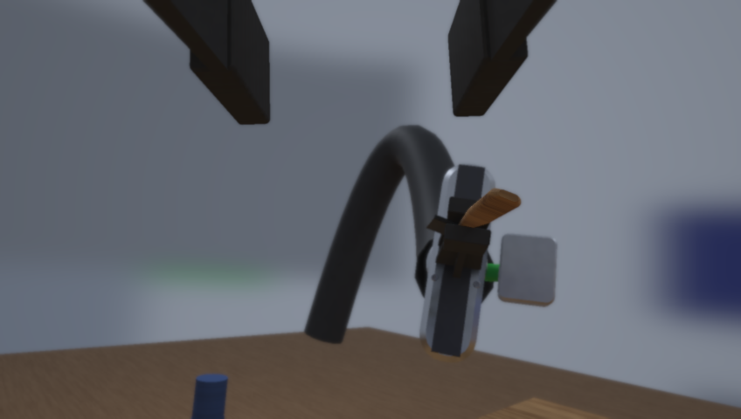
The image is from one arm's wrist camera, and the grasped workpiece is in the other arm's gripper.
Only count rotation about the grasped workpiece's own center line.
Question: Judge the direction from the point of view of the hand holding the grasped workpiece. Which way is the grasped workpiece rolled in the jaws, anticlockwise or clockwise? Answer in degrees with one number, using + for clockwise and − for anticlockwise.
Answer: -11
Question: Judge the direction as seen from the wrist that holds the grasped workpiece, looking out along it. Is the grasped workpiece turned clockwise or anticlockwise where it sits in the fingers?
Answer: Anticlockwise
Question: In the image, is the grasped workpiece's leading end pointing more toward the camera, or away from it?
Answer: Toward
